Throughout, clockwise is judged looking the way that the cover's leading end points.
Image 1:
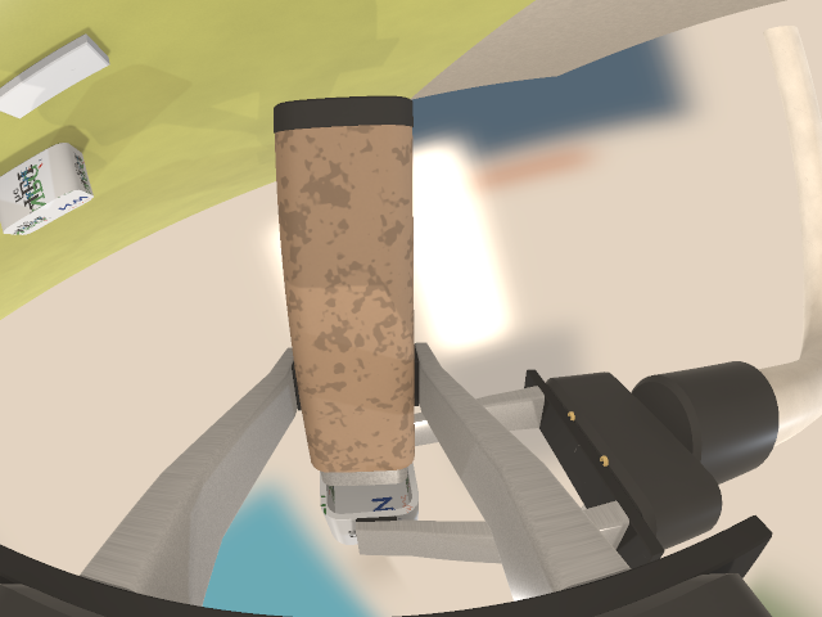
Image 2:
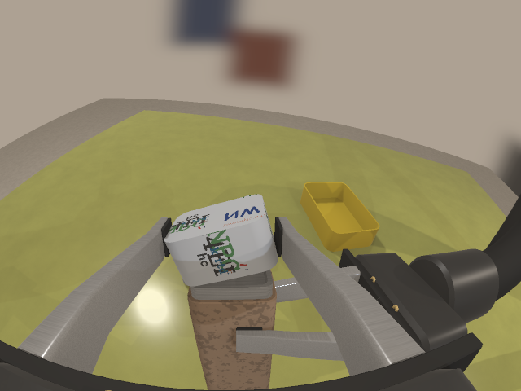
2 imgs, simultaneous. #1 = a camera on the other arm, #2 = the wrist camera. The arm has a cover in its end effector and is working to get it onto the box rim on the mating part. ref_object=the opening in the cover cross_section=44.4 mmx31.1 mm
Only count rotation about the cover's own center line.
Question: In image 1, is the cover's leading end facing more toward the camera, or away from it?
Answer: toward

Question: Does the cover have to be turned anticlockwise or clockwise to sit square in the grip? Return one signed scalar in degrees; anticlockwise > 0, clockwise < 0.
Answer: 3

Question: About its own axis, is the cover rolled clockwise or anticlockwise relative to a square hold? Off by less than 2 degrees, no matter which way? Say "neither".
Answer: clockwise
